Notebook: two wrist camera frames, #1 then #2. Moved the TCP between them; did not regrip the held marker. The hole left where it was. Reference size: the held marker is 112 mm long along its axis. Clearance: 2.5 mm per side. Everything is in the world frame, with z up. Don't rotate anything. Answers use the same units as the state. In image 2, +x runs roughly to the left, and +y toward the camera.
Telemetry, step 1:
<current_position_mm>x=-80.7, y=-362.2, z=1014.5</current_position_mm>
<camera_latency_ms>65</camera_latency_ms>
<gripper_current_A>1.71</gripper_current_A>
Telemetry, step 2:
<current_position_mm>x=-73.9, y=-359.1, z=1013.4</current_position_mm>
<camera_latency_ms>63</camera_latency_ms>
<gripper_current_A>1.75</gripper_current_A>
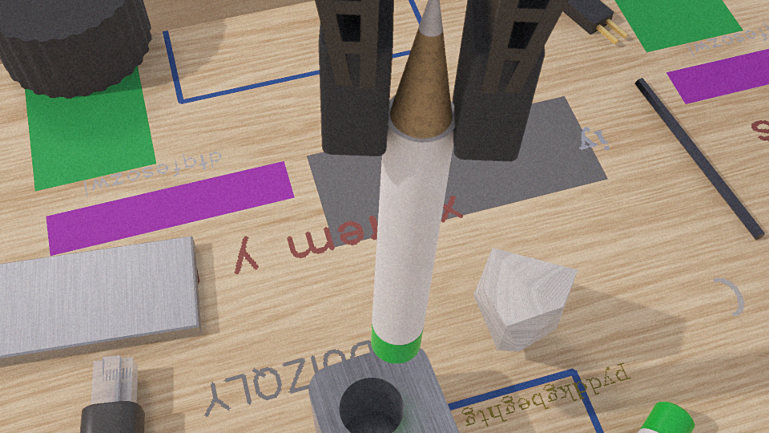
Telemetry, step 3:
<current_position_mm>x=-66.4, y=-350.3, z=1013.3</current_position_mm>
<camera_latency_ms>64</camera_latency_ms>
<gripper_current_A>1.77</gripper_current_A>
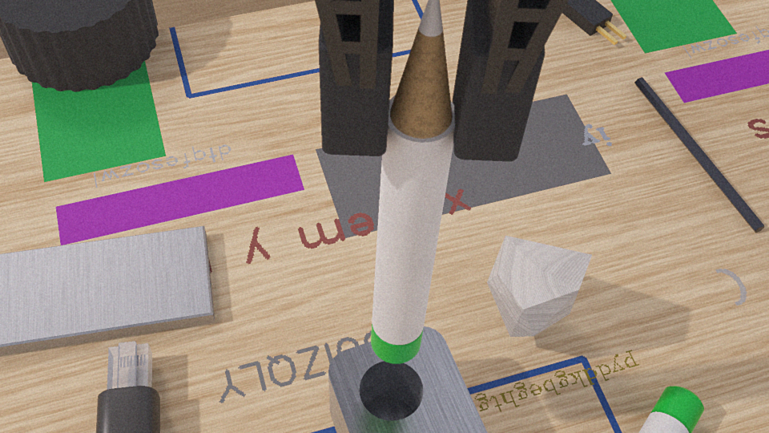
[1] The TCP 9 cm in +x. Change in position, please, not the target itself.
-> x=90.0, y=0.0, z=0.0
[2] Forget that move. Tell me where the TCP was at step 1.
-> x=-80.7, y=-362.2, z=1014.5
